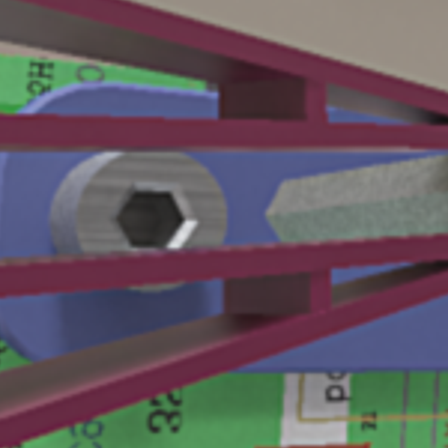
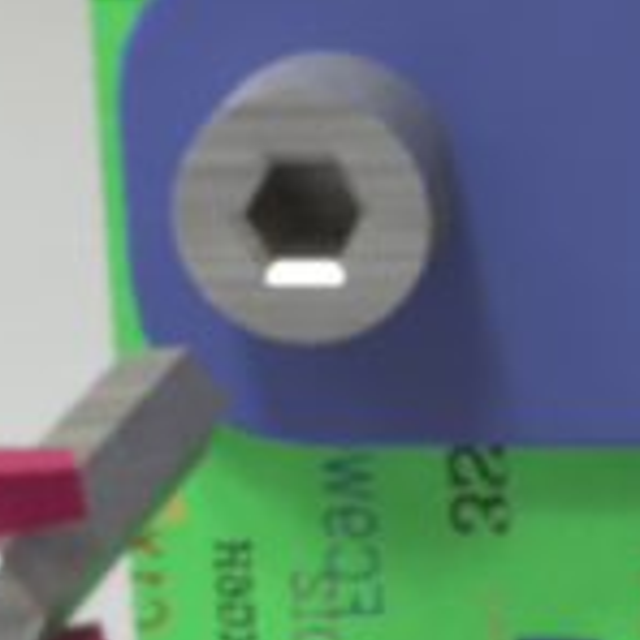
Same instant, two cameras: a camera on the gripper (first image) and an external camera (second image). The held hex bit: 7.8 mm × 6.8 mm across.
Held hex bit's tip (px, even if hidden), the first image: [301, 214]
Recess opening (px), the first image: [153, 219]
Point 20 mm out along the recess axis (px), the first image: [214, 218]
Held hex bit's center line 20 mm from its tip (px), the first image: [389, 203]
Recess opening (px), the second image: [300, 217]
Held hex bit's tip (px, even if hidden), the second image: [166, 403]
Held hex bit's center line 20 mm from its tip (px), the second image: [85, 494]
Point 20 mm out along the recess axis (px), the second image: [236, 302]
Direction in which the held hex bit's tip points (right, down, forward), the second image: [0.18, -0.27, 0.95]
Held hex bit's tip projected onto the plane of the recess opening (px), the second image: [309, 210]
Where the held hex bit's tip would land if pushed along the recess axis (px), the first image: [159, 215]

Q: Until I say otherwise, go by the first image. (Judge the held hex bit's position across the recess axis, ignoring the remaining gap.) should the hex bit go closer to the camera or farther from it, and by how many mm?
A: closer to the camera, 0.7 mm

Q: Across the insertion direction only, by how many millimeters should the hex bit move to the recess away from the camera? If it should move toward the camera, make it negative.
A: -0.7 mm

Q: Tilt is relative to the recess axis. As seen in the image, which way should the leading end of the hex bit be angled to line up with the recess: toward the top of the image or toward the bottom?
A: top

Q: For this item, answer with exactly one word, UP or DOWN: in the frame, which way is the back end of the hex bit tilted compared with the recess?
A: UP

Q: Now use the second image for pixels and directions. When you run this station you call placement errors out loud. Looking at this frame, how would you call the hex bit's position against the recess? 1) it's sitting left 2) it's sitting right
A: 2

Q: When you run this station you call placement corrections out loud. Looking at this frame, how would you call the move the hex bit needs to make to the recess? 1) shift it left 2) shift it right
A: 1

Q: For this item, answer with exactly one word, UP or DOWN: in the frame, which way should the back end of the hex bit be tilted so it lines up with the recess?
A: DOWN

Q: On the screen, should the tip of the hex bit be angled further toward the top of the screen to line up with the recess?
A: Yes
